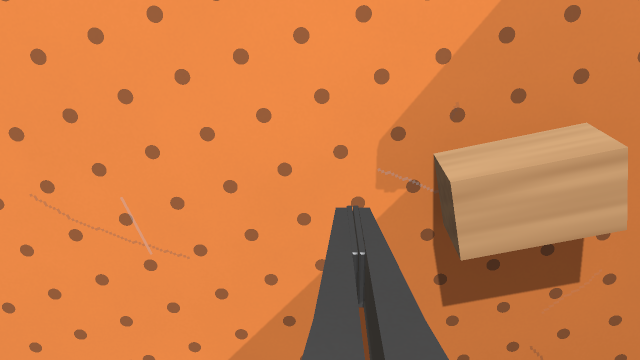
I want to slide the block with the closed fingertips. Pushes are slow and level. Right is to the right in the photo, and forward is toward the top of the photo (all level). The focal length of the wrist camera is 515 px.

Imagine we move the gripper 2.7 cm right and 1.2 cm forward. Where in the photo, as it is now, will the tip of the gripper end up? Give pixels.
(468, 183)

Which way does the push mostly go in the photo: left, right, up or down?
right

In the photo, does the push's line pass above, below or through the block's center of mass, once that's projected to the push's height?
Above it

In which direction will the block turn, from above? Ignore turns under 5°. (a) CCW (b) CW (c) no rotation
b
